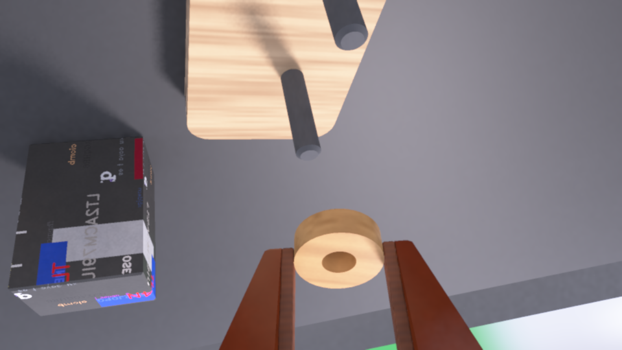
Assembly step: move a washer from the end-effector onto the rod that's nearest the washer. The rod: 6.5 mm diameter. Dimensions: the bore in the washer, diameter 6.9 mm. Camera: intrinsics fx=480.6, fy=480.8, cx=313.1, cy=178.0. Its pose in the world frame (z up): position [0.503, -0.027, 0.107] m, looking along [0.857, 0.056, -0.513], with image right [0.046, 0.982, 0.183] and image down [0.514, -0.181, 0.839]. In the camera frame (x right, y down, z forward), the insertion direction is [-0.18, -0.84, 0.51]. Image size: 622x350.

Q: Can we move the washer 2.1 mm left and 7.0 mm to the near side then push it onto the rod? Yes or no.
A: No. That move goes the wrong way. Tilt the washer's back end 7.1° right and 17.0° to the far side, pivoting on its leading end. Move the washer 2.1 mm left and 7.0 mm to the far side. Then push it straight on.
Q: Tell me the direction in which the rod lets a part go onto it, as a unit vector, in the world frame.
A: [0.00, 0.00, -1.00]
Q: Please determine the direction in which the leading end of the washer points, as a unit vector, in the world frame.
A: [0.28, 0.15, -0.95]
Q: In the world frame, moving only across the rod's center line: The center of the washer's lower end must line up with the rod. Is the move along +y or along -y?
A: -y
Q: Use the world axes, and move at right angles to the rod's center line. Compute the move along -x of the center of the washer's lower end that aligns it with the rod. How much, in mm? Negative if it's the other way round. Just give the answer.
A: -7.2
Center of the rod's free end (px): [309, 155]
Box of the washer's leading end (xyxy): [294, 207, 380, 263]
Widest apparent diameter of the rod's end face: 18 px
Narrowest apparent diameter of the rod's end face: 10 px
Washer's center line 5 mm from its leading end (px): [338, 256]
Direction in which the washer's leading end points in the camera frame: [-0.02, -0.68, 0.73]
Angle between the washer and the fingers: 0.0°
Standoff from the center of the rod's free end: 26.2 mm
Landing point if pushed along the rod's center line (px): [314, 137]
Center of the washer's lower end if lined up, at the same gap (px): [330, 251]
